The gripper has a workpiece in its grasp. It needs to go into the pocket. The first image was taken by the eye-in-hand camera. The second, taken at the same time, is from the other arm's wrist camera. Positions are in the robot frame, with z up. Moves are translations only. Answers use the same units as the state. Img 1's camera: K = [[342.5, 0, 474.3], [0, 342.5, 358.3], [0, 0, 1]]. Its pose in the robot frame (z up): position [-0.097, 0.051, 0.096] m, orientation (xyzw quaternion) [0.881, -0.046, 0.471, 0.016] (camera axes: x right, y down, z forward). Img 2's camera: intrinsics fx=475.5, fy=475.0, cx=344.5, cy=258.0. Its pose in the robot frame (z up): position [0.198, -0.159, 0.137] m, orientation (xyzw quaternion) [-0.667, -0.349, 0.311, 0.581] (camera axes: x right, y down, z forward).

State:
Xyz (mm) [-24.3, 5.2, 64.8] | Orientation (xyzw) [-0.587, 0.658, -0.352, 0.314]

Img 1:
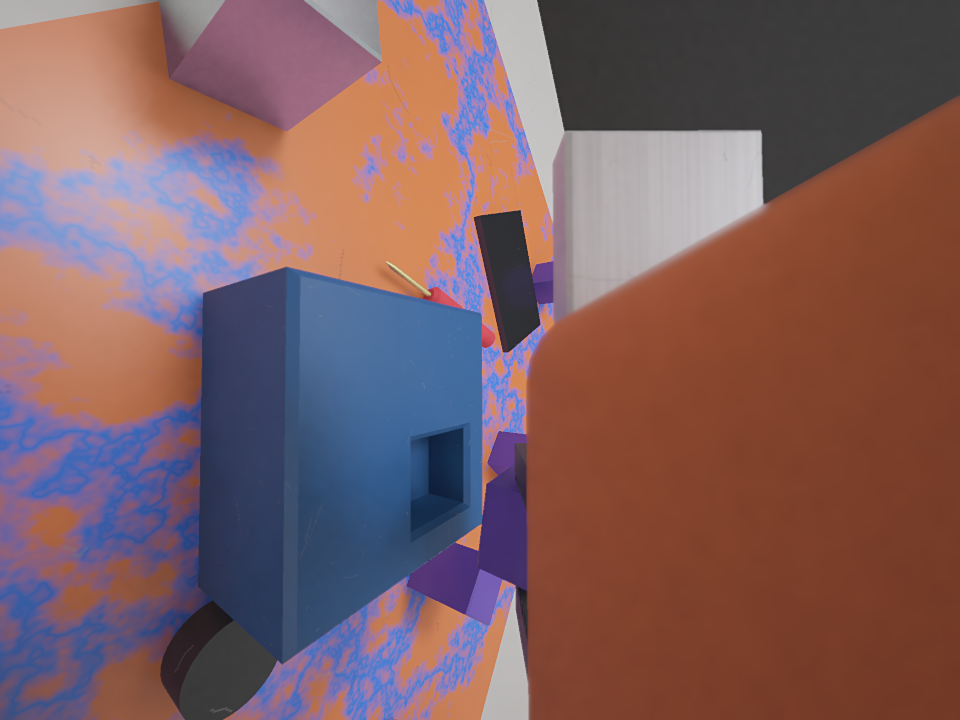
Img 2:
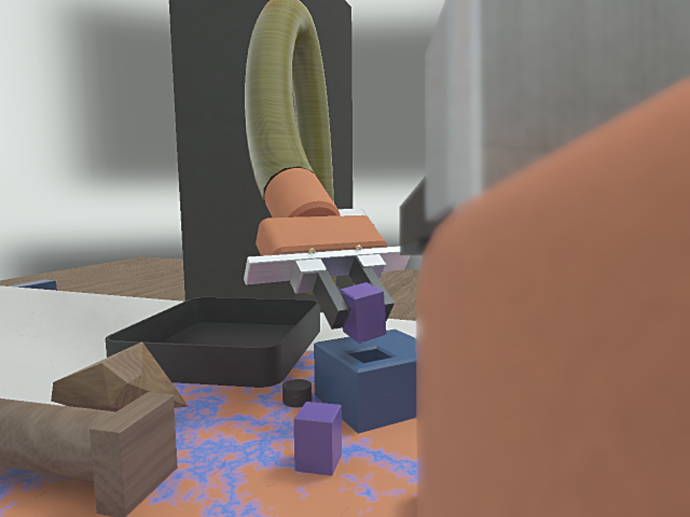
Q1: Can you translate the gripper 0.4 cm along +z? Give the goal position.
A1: [-24.3, 5.2, 68.8]
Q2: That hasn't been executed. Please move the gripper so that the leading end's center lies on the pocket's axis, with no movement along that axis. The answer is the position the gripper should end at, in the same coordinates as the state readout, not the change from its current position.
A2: [-26.7, 11.8, 64.8]
